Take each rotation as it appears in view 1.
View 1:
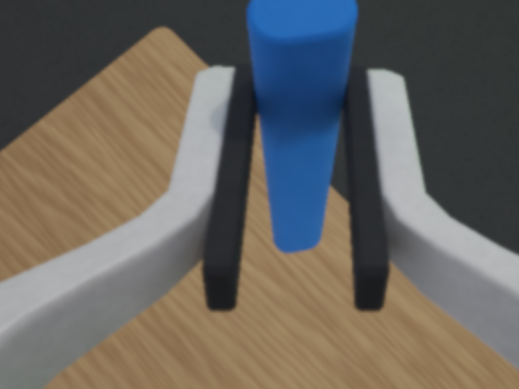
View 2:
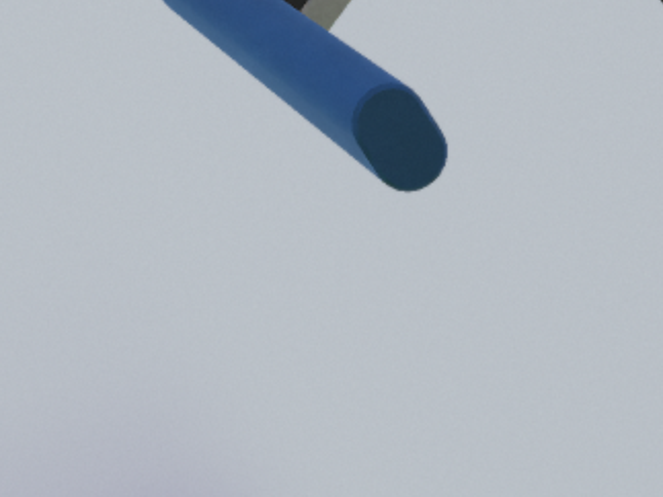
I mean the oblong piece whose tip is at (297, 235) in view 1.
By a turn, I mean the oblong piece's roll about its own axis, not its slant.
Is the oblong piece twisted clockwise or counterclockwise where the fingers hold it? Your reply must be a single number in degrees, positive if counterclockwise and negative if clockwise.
10.8
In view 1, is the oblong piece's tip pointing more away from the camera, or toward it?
Away
